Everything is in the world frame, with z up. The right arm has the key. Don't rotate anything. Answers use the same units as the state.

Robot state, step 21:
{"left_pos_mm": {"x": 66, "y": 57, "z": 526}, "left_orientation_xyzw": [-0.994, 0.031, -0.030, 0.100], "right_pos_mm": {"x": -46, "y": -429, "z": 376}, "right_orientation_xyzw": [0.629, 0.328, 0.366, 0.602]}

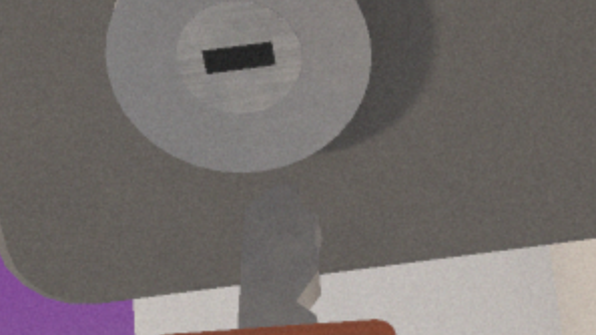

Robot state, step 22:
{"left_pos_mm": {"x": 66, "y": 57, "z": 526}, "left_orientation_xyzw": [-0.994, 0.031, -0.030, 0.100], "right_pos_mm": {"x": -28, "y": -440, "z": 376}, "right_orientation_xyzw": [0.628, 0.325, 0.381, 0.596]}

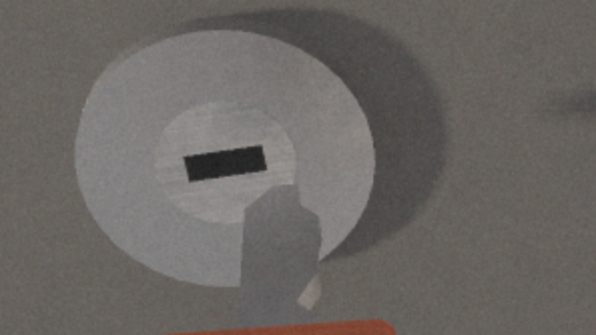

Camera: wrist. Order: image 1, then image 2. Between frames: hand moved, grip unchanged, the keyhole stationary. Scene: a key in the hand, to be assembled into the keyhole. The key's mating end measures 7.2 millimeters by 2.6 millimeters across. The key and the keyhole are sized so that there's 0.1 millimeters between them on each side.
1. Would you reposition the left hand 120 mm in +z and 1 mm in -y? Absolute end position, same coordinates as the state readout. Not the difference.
{"x": 66, "y": 56, "z": 646}

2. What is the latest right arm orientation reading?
[0.628, 0.325, 0.381, 0.596]
